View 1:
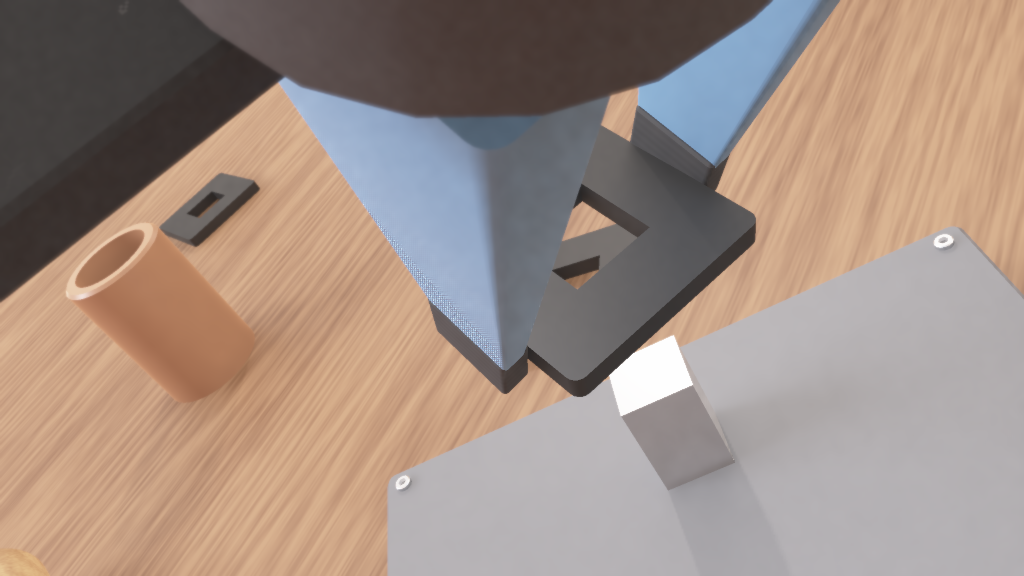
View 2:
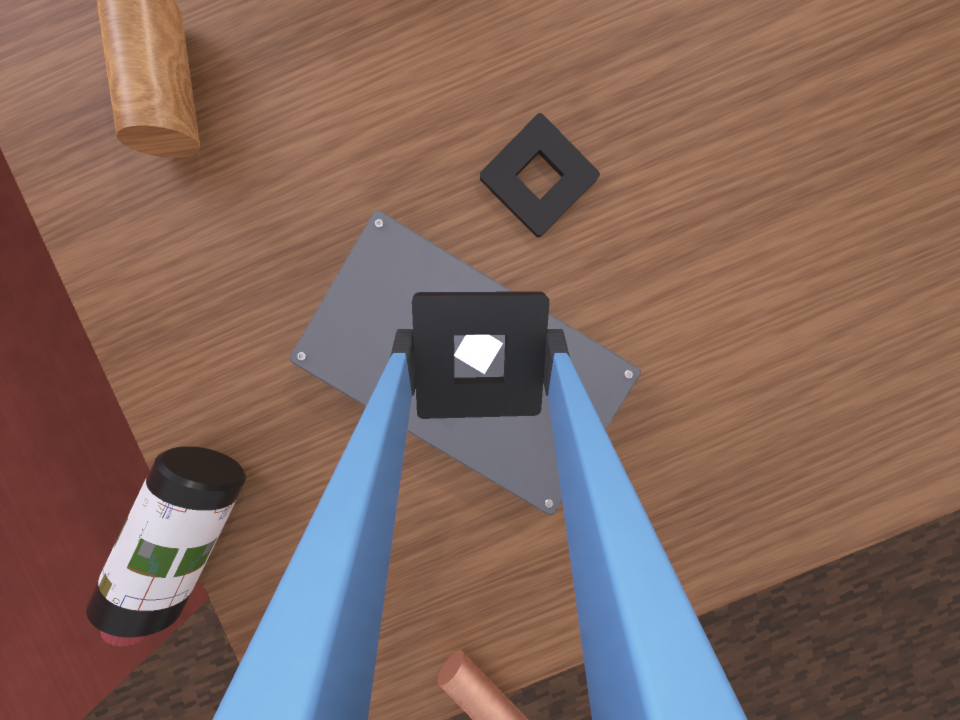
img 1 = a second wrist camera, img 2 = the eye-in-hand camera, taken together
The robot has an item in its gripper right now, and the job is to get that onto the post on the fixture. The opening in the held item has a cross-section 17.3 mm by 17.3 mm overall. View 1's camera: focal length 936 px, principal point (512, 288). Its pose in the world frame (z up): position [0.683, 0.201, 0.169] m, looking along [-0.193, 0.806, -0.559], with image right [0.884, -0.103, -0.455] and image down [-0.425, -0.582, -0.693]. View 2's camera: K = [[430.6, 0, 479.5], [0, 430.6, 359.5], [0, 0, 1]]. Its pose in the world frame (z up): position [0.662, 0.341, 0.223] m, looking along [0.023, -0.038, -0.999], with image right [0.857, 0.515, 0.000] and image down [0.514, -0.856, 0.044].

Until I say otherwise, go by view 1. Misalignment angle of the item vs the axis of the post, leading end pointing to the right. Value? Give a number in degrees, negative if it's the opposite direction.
-12
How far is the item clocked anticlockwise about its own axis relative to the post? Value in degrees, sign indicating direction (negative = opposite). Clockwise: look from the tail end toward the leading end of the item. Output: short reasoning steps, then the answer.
Across its leading end, its midline runs from (491, 329) to (665, 181)
Matched to the post, that would run from (463, 284) to (701, 220)
So it's rolled about 31° anticlockwise
Answer: 31
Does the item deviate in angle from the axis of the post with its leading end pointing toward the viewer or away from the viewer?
away
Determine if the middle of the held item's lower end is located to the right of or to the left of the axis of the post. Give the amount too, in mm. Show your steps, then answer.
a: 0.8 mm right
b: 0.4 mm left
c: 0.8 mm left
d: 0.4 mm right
Leading end at (581, 252), post at (647, 374)
Gap along the axis ≈ 33.7 mm
Pushed straight on, it lands at (652, 374)
Its miss has a component of 4.2 px to the right
Scale that way ≈ 5.09 px/mm
Offset = 4.2 / 5.09 = 0.8 mm
Answer: a
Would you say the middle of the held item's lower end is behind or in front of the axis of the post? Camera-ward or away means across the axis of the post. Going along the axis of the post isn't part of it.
in front
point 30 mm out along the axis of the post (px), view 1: (585, 267)
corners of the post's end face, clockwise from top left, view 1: (606, 365), (673, 335), (692, 384), (620, 416)
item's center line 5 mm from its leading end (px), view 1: (578, 234)
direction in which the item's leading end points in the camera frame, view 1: [0.19, 0.61, 0.77]
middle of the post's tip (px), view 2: (478, 349)
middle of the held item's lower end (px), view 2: (479, 354)
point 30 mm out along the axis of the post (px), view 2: (477, 351)
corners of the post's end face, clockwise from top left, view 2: (472, 325), (502, 343), (484, 373), (453, 355)
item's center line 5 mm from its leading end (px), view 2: (480, 359)
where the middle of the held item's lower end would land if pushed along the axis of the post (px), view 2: (479, 351)
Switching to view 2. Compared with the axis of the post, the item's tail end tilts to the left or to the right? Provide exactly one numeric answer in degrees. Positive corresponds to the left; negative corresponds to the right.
-5
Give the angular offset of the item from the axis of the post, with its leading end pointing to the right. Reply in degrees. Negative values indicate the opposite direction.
-5
